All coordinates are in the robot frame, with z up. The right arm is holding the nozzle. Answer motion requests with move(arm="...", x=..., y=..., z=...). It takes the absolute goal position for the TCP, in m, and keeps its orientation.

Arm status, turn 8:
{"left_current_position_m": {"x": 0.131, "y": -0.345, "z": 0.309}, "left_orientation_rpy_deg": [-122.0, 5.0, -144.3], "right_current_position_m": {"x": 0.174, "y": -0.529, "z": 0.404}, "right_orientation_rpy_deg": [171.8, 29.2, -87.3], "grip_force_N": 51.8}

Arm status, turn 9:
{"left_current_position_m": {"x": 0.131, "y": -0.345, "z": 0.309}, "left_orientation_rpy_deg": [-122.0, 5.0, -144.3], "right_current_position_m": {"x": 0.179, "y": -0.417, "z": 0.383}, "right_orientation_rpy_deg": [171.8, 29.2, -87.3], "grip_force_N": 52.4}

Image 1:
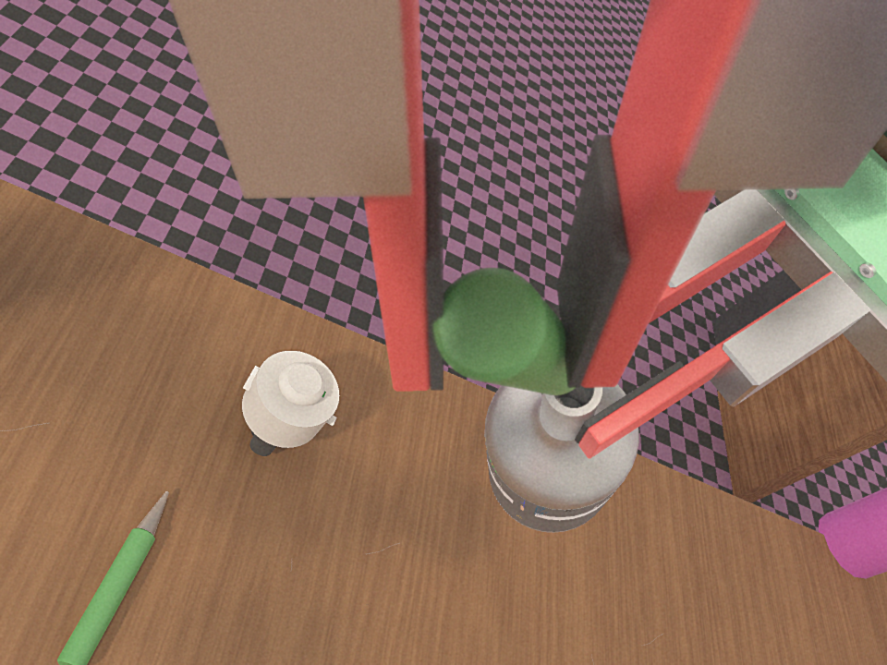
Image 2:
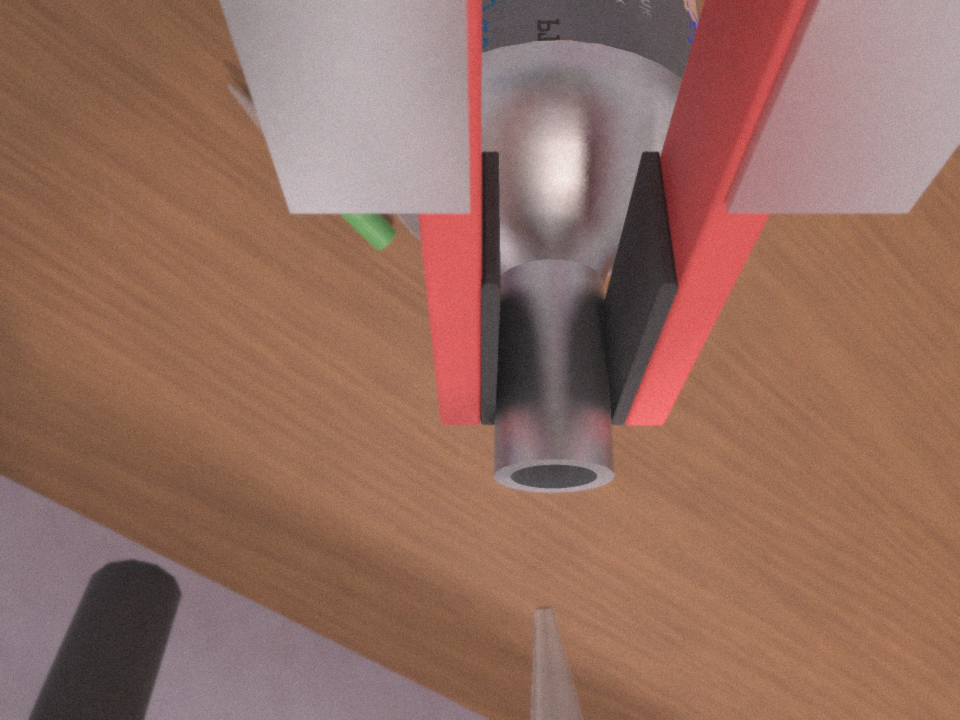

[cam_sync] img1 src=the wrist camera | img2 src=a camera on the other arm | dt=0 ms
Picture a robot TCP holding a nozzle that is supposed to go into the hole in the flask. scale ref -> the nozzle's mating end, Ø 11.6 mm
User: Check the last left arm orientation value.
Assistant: [-122.0, 5.0, -144.3]

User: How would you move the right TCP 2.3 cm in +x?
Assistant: move(arm="right", x=0.202, y=-0.417, z=0.383)
